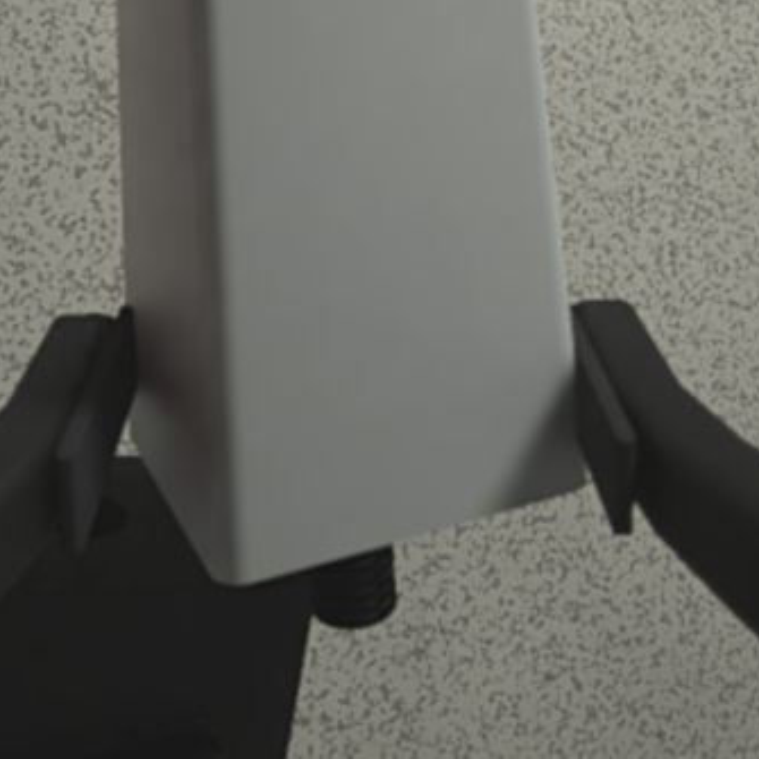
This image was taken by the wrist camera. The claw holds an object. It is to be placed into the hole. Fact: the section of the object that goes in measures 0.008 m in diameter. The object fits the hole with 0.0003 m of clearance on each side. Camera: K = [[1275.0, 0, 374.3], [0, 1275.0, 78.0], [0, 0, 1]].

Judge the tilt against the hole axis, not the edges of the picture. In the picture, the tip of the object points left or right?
right
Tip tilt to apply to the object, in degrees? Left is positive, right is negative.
+13.4°
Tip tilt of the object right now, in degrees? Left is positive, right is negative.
-13.4°
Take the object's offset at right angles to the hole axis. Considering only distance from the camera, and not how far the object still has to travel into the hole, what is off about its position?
It is too close to the camera
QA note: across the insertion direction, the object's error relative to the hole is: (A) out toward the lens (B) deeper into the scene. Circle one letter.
A
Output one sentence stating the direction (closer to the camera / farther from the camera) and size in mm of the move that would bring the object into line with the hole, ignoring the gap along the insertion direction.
Move it 11.1 mm farther from the camera.
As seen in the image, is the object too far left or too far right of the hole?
Too far right
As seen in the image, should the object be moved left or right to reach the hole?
Left
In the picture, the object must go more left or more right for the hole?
More left
